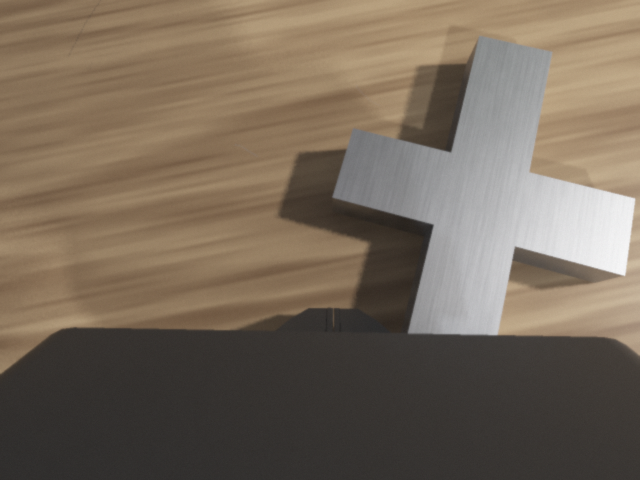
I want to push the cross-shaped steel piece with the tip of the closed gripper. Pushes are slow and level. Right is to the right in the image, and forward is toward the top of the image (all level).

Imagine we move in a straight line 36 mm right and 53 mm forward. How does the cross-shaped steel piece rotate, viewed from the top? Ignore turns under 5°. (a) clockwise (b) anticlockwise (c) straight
a
